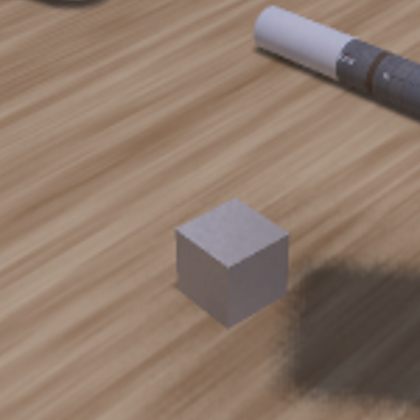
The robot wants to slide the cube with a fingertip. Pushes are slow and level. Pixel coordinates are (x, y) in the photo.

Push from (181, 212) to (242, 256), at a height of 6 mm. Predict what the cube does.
It slides, and turns clockwise by about 50° (seen from above).
